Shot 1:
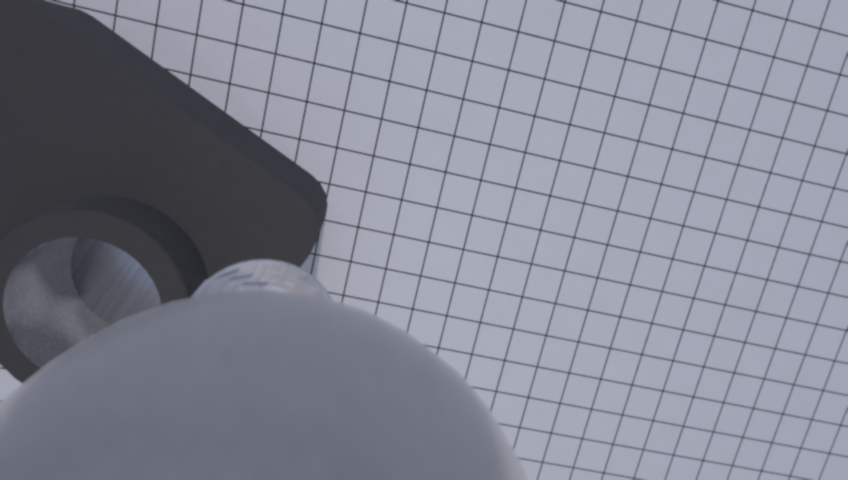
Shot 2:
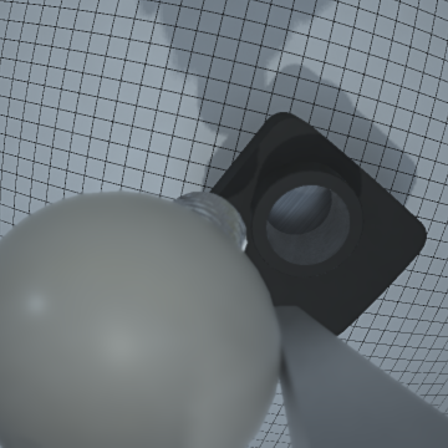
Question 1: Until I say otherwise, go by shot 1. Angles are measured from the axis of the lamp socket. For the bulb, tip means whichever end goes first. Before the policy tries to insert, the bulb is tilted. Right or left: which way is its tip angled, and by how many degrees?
Left, 8.2 degrees

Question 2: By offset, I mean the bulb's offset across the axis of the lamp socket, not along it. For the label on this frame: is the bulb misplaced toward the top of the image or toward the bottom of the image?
Bottom

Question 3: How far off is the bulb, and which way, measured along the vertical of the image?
1 mm toward the bottom

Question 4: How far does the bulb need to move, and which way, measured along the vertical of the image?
1 mm toward the top

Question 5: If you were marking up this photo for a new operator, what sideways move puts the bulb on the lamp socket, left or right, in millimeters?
Left, 32 mm

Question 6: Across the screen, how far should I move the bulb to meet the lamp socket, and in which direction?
32 mm to the left

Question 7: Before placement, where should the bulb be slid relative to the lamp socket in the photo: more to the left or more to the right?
It should be slid more to the left.

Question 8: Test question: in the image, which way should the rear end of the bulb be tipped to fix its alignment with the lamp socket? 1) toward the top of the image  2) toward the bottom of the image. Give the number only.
1
